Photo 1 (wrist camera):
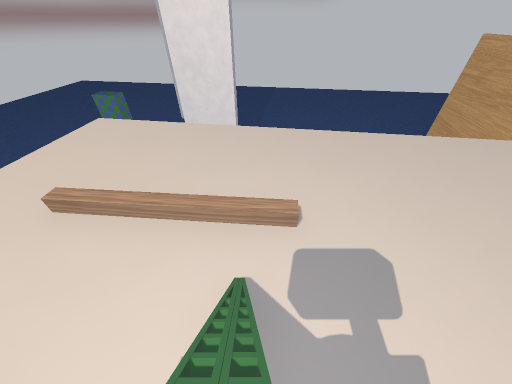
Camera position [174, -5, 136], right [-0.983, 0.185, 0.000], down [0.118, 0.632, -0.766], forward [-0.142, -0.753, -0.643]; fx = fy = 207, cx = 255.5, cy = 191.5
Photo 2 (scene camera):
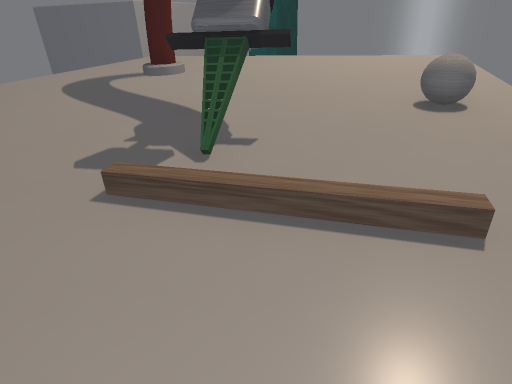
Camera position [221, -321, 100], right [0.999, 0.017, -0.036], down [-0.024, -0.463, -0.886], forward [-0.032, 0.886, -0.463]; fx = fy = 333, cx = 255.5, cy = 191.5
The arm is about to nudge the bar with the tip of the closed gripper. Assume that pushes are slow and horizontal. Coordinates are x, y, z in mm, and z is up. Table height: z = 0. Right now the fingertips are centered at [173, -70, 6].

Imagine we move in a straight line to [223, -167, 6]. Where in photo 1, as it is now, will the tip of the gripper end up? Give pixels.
[175, 195]

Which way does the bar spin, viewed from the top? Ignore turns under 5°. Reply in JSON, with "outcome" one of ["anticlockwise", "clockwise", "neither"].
{"outcome": "anticlockwise"}

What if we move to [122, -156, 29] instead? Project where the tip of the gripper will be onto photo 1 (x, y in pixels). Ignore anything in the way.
[281, 170]
